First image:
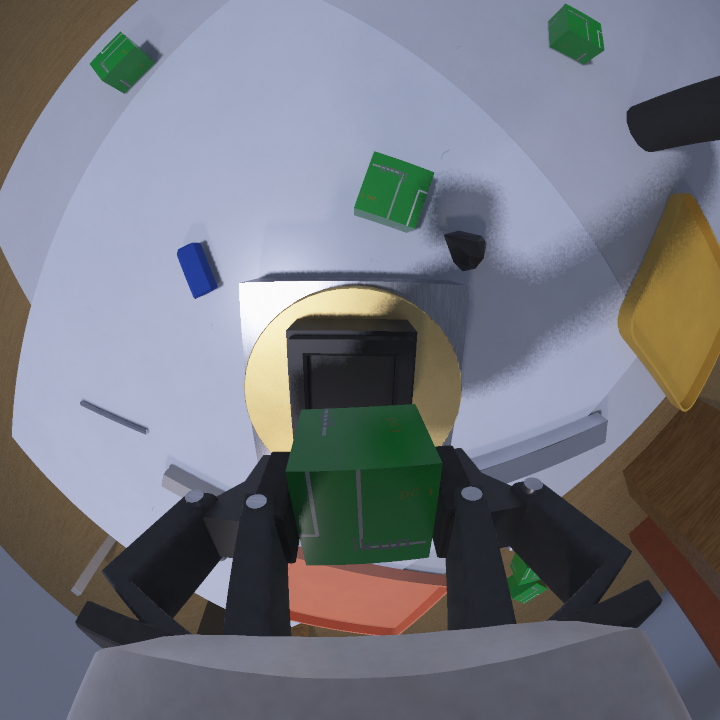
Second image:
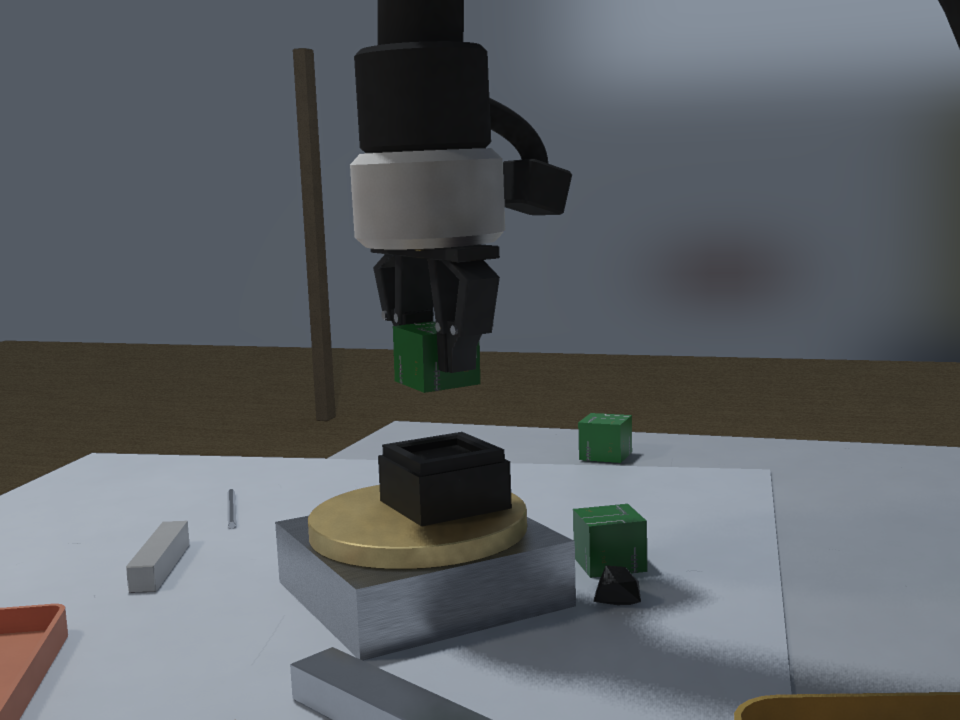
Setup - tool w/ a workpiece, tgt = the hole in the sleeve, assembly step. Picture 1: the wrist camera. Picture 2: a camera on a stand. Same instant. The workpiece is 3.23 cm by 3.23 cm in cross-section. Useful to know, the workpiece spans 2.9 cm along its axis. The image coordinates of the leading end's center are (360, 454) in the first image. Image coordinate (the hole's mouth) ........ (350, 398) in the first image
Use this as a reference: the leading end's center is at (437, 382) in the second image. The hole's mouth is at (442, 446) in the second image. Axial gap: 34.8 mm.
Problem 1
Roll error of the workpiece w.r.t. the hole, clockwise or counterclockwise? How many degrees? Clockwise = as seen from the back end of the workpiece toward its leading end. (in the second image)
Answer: Counterclockwise, 3°
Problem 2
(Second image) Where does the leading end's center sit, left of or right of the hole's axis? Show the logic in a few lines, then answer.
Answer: Leading end at (437, 382), hole at (442, 446)
Gap along the axis ≈ 34.8 mm
Pushed straight in, it lands at (440, 448)
Its miss has a component of 2.3 px left
Scale that way ≈ 1.93 px/mm
Offset = 2.3 / 1.93 = 1.2 mm
Answer: Left
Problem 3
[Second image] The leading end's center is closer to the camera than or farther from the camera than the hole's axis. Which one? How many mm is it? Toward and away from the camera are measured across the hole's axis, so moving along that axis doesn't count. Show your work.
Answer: The second image: leading end at (437, 382), hole at (442, 446)
The first image: leading end at (360, 454), hole at (350, 398)
Let g be the gap along the axis, d the offset away from the second image's camera, and s the offset to the right in the second image
s ≈ -1.2 mm
In the second image it looks 32.7 mm out along the axis: 0.97 g + 0.25 d = 32.7
In the first image it looks 3.3 mm across the axis (right is positive): -0.91 d + 0.41 s = 3.3
Solving: g = 34.8 mm, d = -4.2 mm
Answer: Closer, 4.2 mm
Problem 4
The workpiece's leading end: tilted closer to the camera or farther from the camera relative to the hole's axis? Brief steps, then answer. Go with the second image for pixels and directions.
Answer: If it were straight, the workpiece would be seen about 79° from end-on
It's seen about 77° from end-on
Its back end leans 79 - 77 = 2° closer to the camera, so its leading end points farther from the camera
Answer: Farther
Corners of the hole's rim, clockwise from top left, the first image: (306, 356), (396, 357), (391, 435), (310, 434)
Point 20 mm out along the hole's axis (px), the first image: (350, 422)
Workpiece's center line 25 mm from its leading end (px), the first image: (365, 512)
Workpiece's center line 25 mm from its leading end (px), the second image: (435, 334)
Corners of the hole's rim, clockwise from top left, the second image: (398, 445), (456, 435), (486, 448), (426, 458)
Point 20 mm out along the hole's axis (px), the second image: (440, 409)
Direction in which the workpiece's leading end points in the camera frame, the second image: [0.02, 0.98, 0.20]
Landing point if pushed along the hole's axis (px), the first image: (359, 404)
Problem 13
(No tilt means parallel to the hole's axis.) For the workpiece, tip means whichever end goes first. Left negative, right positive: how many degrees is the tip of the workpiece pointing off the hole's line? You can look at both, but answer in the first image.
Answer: -2°
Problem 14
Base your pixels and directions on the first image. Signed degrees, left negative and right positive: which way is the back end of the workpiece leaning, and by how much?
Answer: +2°
